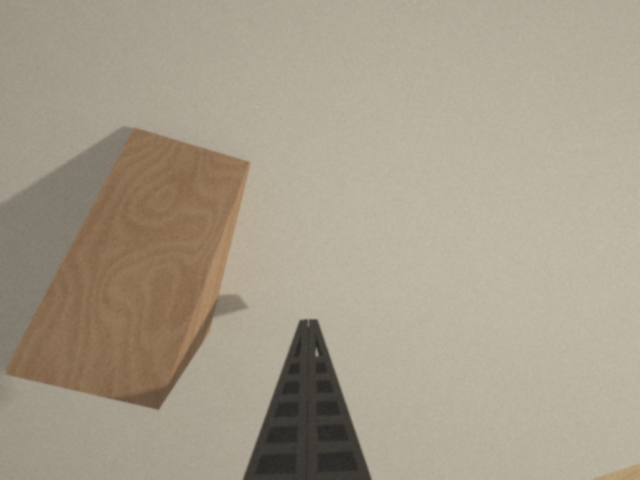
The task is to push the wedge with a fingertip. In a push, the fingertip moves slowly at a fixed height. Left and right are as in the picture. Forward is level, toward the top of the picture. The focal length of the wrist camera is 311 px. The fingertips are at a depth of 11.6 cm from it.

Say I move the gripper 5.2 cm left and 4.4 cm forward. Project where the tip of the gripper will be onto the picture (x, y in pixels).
[153, 206]

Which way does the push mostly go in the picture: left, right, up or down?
left

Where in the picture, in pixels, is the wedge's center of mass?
[152, 274]

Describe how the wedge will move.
It slides, and turns counterclockwise by about 30° (seen from above).

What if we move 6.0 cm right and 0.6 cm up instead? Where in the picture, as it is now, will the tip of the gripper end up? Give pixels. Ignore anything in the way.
[477, 331]

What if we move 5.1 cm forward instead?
[307, 186]
